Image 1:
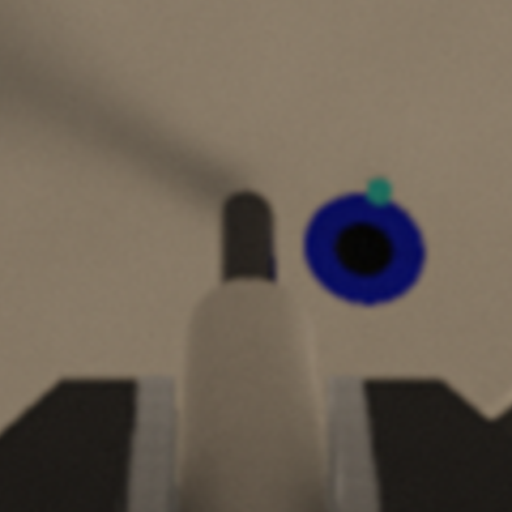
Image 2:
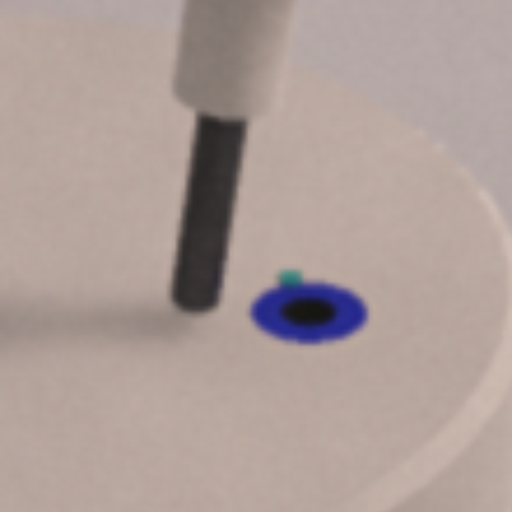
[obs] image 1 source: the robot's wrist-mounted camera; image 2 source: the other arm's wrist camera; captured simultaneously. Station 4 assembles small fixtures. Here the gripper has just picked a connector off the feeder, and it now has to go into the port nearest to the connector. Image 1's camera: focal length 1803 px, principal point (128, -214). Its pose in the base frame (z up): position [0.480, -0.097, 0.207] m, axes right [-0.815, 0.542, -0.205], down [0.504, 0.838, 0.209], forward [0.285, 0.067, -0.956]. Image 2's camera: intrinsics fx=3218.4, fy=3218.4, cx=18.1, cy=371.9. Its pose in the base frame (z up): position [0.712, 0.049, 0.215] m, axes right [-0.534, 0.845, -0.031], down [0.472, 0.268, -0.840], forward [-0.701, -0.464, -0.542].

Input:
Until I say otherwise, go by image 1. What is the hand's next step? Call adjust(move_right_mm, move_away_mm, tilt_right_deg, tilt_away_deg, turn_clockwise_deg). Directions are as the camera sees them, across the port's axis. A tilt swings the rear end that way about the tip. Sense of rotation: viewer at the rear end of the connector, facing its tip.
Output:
adjust(9.0, 1.1, -9, 1, 0)
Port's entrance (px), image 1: (364, 249)
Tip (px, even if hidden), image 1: (247, 211)
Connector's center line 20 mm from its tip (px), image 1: (249, 352)
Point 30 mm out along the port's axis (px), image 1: (323, 481)
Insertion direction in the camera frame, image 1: [0.21, -0.21, 0.96]
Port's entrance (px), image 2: (308, 312)
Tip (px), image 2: (193, 305)
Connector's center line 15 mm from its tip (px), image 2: (220, 131)
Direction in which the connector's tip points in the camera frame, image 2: [-0.11, 0.86, 0.49]
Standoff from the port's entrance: 1.5 mm
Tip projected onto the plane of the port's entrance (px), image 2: (193, 321)
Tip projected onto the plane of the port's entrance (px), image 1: (249, 203)
